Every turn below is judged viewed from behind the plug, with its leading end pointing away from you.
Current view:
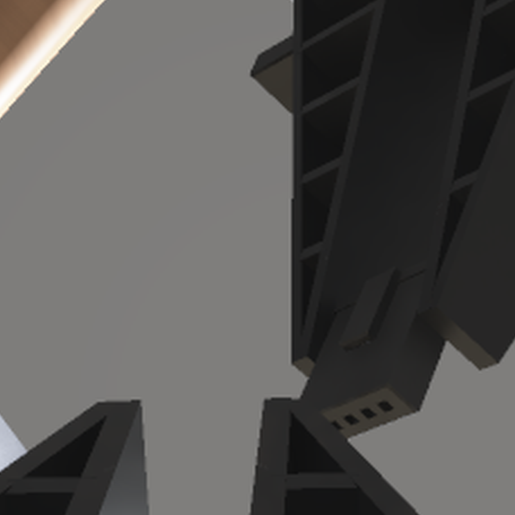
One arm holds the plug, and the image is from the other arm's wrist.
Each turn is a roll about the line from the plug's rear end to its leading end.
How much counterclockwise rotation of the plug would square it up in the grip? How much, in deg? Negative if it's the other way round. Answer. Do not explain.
2
